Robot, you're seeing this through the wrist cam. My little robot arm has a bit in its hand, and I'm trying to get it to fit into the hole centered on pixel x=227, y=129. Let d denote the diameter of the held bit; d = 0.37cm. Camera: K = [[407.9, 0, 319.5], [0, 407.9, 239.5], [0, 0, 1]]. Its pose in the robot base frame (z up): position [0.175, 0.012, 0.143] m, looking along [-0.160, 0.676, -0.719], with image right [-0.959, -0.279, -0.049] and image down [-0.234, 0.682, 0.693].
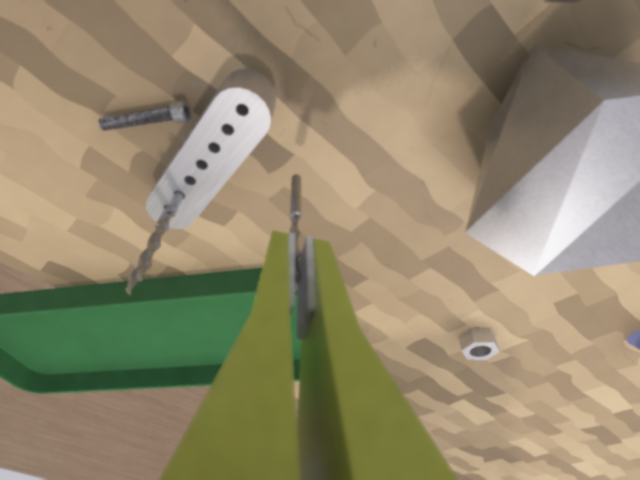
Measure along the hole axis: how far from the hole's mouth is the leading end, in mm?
1.7 mm
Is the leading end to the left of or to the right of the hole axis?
right
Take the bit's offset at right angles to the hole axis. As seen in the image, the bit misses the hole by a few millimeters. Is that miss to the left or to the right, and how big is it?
To the right, 27.9 mm
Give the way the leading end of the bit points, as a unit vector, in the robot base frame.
[0.05, 0.13, -0.99]
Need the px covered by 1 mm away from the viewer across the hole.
2.5
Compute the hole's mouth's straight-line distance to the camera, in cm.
15.0 cm
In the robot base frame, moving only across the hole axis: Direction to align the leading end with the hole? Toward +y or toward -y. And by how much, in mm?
-y, 11.1 mm
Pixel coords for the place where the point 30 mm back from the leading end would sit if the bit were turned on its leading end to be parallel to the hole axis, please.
(287, 232)
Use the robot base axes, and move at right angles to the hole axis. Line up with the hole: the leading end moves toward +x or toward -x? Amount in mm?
+x, 27.5 mm
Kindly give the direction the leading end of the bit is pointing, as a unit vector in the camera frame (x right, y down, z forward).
[-0.04, -0.61, 0.79]
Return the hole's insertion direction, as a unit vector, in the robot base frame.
[0.00, 0.00, -1.00]
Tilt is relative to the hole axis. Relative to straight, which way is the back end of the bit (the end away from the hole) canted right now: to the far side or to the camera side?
Camera side
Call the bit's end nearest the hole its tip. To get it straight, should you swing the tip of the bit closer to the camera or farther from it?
closer
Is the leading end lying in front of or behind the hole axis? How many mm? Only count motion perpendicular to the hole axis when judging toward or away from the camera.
behind, 10.1 mm
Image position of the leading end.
(296, 178)
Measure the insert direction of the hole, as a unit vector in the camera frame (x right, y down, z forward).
[0.05, -0.69, 0.72]
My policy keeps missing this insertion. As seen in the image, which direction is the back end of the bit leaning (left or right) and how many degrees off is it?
Right, 3 degrees
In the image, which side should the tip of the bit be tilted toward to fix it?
Right
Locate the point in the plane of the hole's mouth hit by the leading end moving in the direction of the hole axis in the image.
(296, 175)
